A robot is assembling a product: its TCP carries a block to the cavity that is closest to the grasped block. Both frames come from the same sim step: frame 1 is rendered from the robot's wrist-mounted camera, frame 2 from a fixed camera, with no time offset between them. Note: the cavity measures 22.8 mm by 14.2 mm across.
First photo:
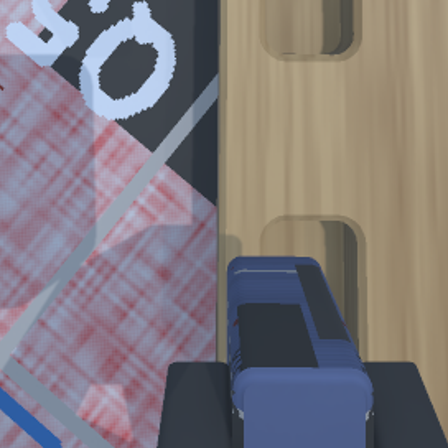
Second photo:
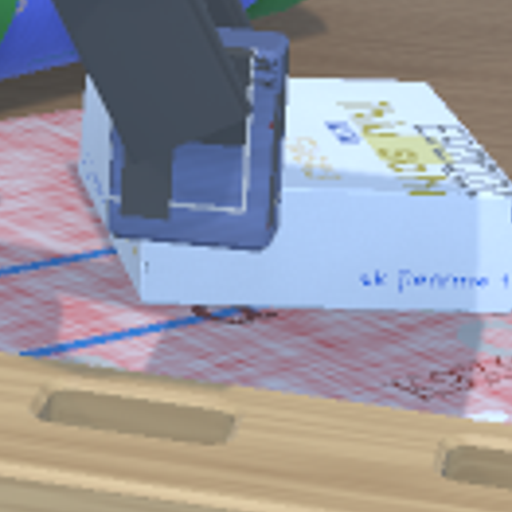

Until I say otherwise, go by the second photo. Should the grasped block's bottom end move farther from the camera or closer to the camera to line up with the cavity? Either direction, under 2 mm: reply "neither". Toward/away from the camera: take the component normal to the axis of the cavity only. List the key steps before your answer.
The second photo: leading end at (192, 234), cavity at (137, 410)
The first photo: leading end at (273, 339), cavity at (313, 300)
Let g be the gap along the axis, d the offset away from the second photo's camera, and s the offset to the right in the second photo
s ≈ 4.8 mm
In the second photo it looks 21.6 mm out along the axis: 0.94 g + 0.35 d = 21.6
In the first photo it looks -6.2 mm across the axis (right is positive): -0.96 d + 0.29 s = -6.2
Solving: g = 20.0 mm, d = 7.9 mm
Final answer: closer
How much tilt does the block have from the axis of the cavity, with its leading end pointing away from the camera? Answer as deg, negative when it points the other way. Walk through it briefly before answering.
If it were straight, the block would be seen about 72° from end-on
It's seen about 74° from end-on
Its rear end leans 74 - 72 = 2° farther from the camera, so its leading end points closer to the camera
Final answer: -2
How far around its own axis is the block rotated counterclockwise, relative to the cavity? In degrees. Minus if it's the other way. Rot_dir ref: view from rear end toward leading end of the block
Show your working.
Across its leading end, its midline runs from (119, 227) to (267, 241)
Matched to the cavity, that would run from (119, 227) to (267, 241)
So it's rolled about 0°
Final answer: 0
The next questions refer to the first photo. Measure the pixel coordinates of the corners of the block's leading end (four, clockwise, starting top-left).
(233, 260), (313, 261), (313, 419), (232, 418)
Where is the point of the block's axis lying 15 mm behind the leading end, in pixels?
(289, 423)
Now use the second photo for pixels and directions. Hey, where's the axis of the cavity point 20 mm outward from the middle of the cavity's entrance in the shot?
(151, 251)
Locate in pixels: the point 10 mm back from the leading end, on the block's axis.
(197, 154)
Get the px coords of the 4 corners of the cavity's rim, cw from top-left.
(55, 377), (239, 403), (222, 444), (32, 416)
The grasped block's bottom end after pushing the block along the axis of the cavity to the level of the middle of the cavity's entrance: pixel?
(178, 391)
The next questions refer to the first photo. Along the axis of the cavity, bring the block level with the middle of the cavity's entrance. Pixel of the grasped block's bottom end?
(257, 275)
